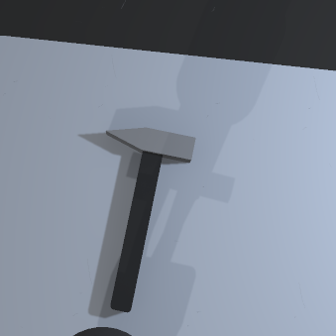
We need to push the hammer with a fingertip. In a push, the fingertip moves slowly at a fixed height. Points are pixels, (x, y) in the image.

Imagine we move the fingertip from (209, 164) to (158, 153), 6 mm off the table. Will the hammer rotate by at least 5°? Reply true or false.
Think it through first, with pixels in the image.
In the image, it goes mostly left.
The center of mass is at (155, 152).
The push's line passes through the center of mass.
Pushing left, through the center of mass, slides it with almost no turn.
Answer: false
